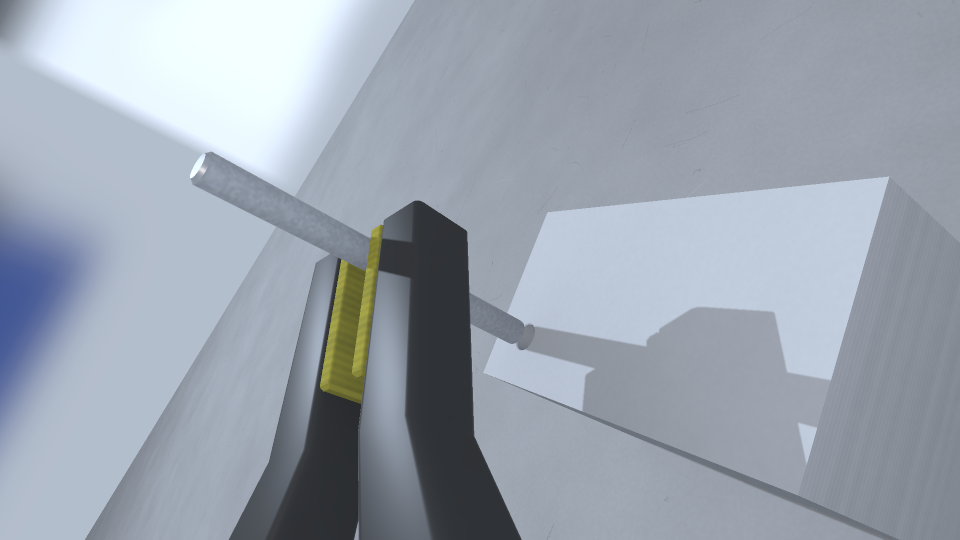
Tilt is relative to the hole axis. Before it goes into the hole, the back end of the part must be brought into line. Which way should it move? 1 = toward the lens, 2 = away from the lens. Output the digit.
2
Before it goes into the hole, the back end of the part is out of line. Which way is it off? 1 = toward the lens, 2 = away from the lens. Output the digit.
1
